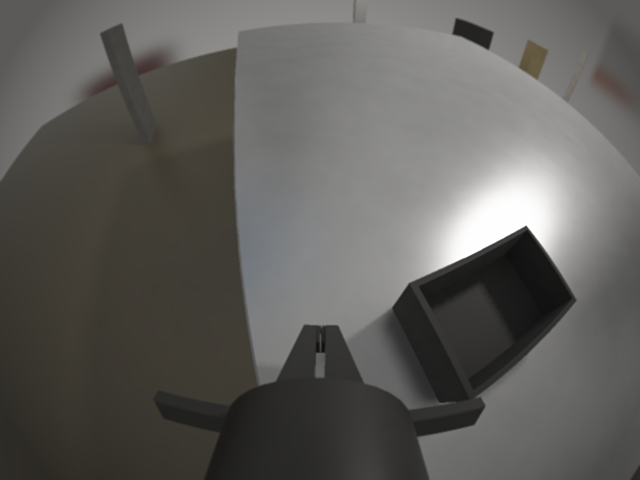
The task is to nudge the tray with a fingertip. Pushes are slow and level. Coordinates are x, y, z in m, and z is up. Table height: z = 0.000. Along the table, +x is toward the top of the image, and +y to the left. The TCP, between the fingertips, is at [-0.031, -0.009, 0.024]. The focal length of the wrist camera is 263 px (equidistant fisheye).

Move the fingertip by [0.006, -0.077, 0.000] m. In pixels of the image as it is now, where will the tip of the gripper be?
[448, 314]

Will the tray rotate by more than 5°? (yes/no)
no
